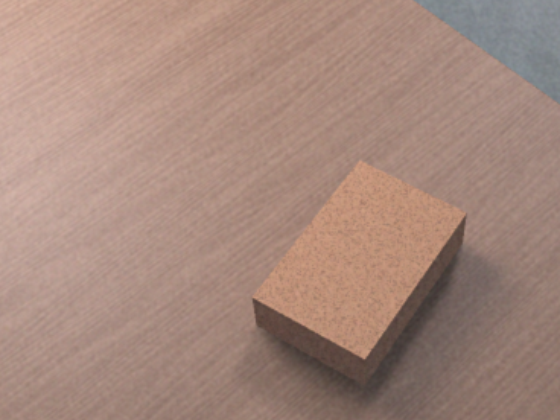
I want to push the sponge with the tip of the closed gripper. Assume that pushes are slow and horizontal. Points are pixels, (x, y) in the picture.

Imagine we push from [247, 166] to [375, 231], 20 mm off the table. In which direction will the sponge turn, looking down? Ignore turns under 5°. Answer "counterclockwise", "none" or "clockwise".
clockwise
